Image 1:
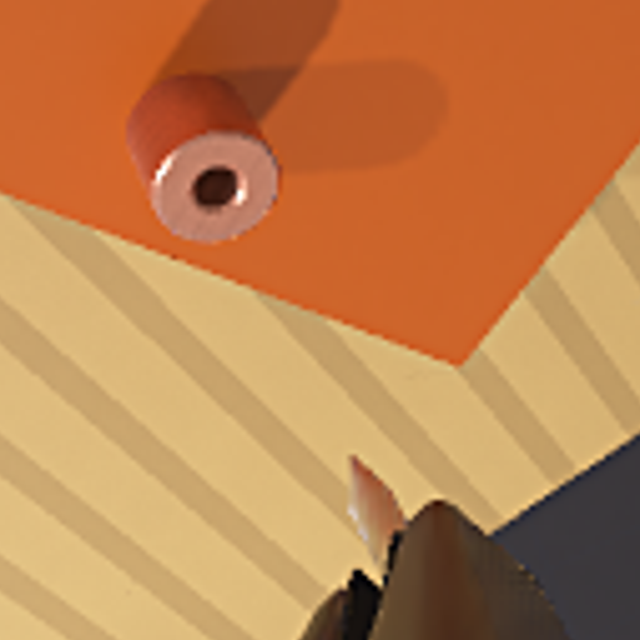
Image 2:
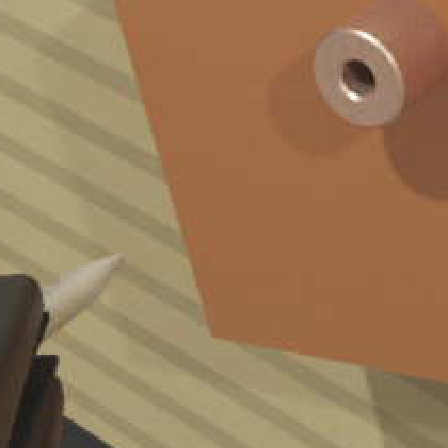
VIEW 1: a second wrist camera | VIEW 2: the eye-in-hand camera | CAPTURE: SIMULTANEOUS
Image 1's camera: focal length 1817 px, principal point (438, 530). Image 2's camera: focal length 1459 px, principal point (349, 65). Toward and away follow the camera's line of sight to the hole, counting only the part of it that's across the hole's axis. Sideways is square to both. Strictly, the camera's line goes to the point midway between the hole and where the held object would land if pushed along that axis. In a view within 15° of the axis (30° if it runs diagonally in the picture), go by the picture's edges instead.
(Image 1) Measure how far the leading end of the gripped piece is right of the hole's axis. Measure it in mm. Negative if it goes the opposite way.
0.2
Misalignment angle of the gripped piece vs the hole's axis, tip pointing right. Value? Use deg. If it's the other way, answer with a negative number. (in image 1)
1
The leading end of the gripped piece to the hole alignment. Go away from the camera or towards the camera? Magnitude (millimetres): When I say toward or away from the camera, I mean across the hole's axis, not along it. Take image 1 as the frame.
Away, 0.5 mm
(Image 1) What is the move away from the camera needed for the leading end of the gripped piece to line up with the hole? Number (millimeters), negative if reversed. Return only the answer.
0.5
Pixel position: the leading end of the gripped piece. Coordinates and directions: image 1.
(352, 457)
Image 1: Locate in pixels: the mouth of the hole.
(218, 190)
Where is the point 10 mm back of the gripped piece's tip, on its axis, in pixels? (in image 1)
(387, 533)
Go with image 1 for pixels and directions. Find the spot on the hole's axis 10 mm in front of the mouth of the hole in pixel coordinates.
(245, 246)
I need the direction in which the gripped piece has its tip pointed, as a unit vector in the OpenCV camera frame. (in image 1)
[-0.32, -0.67, 0.67]
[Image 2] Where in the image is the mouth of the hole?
(356, 80)
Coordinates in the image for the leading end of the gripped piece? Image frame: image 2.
(123, 254)
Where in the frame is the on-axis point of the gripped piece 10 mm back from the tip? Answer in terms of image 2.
(55, 306)
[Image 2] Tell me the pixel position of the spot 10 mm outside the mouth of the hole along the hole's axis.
(308, 114)
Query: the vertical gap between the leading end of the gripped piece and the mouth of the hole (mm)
42.7 mm
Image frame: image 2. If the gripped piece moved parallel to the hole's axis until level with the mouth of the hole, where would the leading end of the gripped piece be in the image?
(358, 83)
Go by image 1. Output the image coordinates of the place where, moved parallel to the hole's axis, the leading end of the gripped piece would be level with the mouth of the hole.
(218, 185)
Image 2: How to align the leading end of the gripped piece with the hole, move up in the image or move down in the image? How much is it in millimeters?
Up, 0.5 mm
